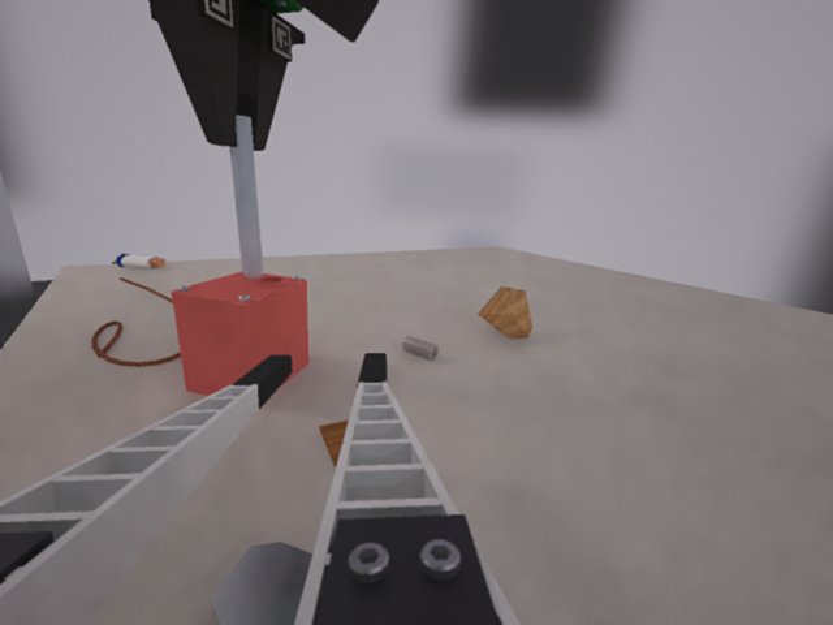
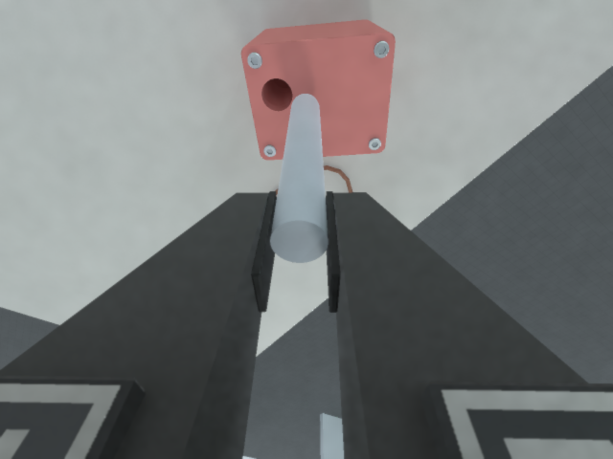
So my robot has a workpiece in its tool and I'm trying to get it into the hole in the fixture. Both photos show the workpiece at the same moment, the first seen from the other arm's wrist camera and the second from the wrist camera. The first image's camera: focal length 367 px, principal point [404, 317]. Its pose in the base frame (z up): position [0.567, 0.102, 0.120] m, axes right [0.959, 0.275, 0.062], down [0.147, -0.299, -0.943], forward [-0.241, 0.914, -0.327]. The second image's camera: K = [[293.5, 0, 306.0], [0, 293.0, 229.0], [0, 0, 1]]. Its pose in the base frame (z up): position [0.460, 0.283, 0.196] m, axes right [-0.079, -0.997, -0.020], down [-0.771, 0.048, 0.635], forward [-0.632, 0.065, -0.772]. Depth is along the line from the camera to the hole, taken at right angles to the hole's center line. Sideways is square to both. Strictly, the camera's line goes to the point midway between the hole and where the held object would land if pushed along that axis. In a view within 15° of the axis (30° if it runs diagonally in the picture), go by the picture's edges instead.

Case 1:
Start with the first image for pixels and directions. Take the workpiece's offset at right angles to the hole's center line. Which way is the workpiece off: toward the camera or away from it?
Toward the camera, 7.3 mm.
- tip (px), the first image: [253, 279]
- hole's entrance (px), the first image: [271, 279]
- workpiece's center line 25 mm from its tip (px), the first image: [249, 237]
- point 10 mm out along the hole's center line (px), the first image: [270, 264]
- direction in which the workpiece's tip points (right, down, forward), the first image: [-0.04, 0.94, 0.33]
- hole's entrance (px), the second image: [277, 95]
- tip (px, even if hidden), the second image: [305, 104]
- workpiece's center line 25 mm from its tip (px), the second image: [304, 126]
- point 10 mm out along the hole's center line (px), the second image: [274, 102]
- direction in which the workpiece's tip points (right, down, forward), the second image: [0.01, -0.65, 0.76]
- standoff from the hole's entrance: 2.2 mm
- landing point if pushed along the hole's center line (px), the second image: [305, 103]
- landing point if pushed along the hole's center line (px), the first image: [253, 282]
